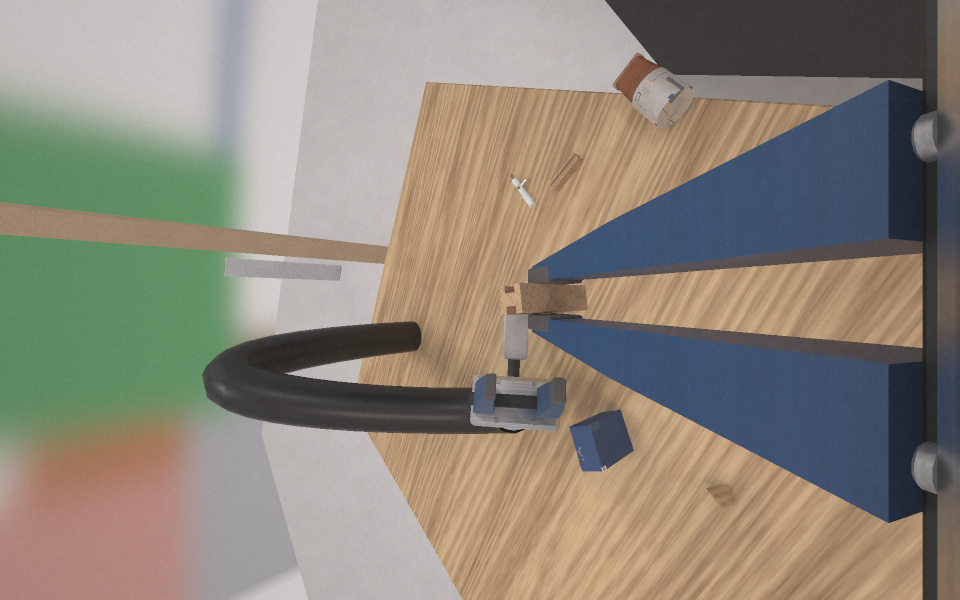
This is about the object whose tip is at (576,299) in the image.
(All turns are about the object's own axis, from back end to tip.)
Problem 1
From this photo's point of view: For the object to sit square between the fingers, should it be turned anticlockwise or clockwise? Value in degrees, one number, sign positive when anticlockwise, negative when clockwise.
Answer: -7.7
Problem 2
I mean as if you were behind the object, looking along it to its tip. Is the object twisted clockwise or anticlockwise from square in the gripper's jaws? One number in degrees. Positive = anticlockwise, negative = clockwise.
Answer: 7.7
